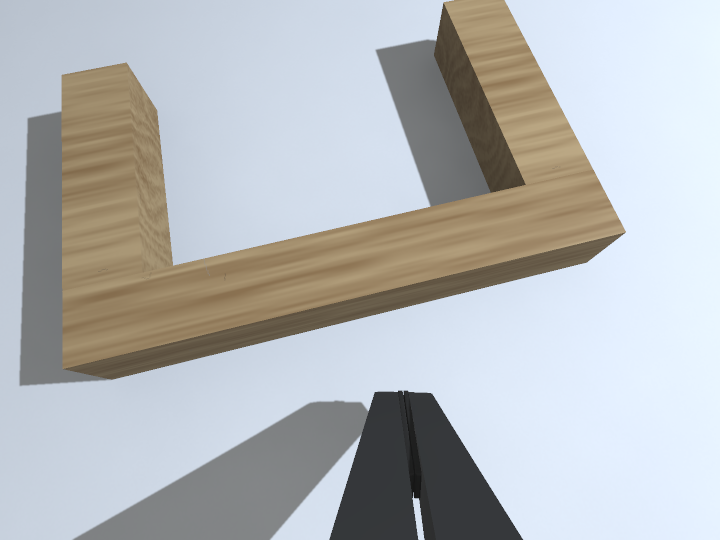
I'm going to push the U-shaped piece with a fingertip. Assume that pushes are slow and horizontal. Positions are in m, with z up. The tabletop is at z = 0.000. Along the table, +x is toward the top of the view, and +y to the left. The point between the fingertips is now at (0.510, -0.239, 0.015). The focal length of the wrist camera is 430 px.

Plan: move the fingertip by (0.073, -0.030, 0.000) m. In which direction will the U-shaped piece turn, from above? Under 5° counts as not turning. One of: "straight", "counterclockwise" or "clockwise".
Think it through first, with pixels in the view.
The push goes from (402, 400) to (488, 163).
In the view, it goes mostly up.
The center of mass is at (332, 204). Projected to the push's height, it's at (332, 199).
The push's line passes right of the center of mass.
Pushing up, right of the center of mass, turns it counterclockwise.
Answer: counterclockwise

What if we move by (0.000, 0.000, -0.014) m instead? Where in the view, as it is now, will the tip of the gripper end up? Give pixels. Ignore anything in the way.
(398, 403)

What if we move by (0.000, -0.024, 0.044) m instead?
(570, 380)

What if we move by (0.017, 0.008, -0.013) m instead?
(369, 346)

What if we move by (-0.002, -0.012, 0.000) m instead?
(449, 408)
